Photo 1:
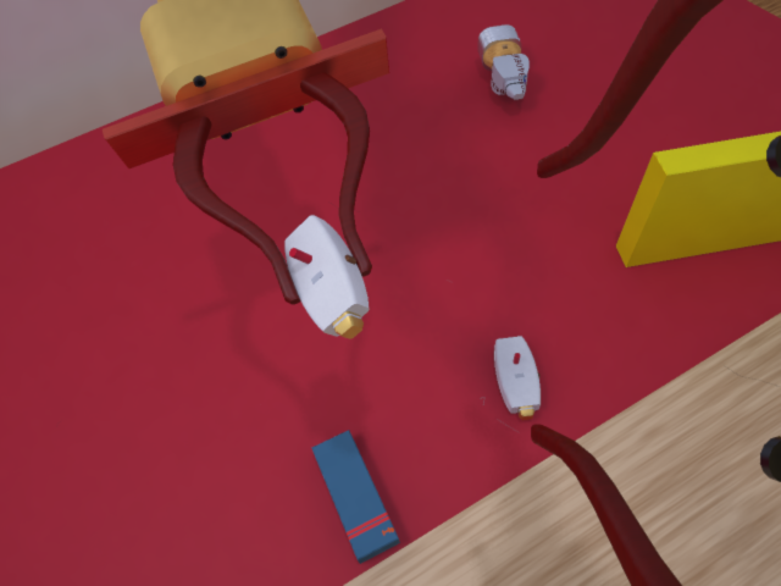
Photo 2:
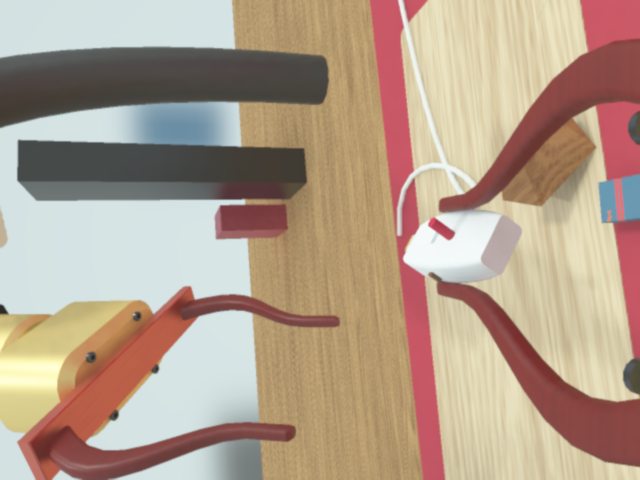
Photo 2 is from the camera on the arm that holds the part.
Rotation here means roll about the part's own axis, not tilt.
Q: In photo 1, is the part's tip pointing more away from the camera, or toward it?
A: Toward

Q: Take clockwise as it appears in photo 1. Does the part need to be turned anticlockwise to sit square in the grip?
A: No

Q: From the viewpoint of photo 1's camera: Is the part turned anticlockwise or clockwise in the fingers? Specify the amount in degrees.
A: Anticlockwise, 30.5°

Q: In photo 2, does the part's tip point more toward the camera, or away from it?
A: Away
